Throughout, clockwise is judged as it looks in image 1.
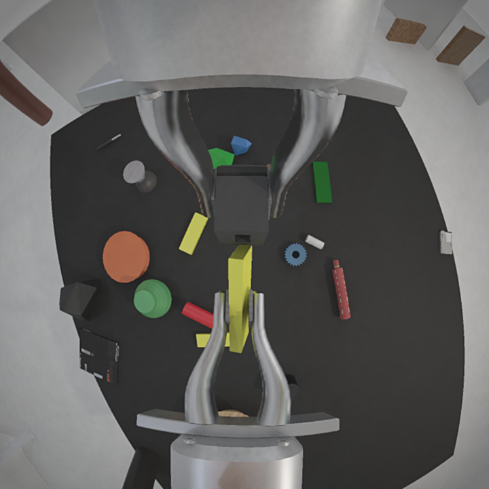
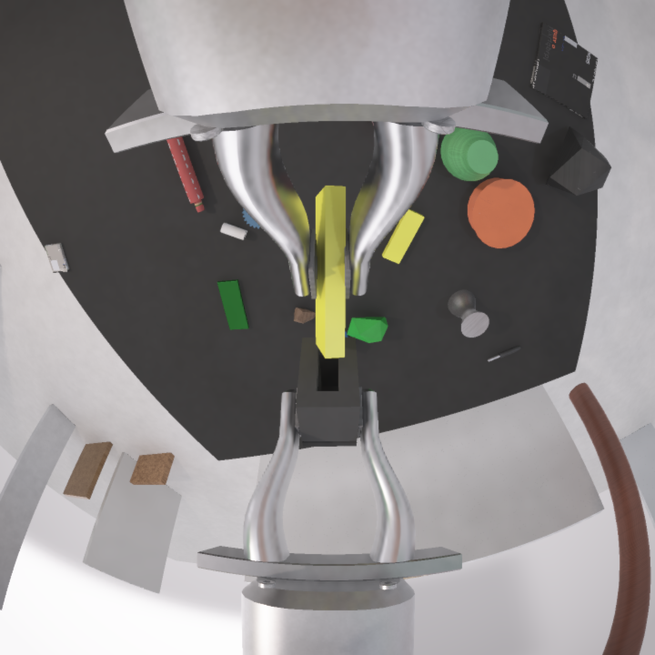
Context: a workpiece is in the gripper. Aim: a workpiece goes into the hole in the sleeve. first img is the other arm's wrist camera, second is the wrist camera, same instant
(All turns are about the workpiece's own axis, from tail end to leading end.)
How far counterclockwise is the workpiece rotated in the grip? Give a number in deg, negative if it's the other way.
-13
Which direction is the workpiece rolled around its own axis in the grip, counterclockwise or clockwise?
clockwise
